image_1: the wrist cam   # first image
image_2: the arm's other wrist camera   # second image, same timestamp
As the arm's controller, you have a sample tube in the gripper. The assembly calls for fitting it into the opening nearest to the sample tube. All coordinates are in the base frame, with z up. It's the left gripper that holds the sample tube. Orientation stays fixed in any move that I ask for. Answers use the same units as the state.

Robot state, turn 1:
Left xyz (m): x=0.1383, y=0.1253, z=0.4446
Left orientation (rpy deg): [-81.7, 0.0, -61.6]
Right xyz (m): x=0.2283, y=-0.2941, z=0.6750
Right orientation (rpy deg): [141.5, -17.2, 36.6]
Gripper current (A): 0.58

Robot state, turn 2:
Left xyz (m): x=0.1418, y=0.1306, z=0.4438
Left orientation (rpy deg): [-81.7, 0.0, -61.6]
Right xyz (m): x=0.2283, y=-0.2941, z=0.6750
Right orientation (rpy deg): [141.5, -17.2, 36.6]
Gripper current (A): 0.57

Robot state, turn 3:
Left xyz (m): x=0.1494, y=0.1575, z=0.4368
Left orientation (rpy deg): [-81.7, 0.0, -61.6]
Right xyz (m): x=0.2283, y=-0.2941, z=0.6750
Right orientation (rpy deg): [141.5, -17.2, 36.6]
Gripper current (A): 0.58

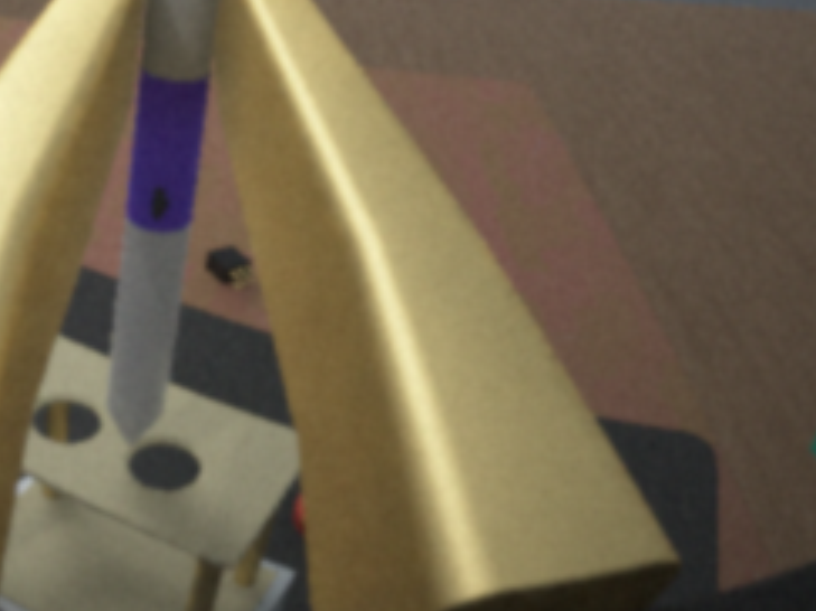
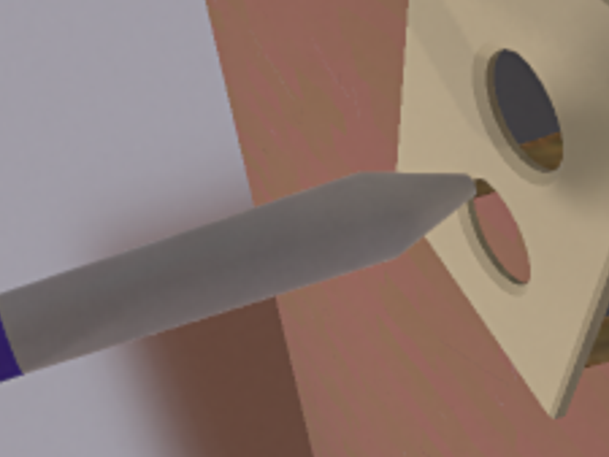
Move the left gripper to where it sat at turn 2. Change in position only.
x=-0.0076, y=-0.0269, z=0.0070
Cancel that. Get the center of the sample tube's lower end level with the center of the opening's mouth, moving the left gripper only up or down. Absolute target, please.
x=0.1494, y=0.1575, z=0.4322
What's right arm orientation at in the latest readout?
[141.5, -17.2, 36.6]
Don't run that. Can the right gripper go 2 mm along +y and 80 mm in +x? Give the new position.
x=0.3083, y=-0.2921, z=0.6750
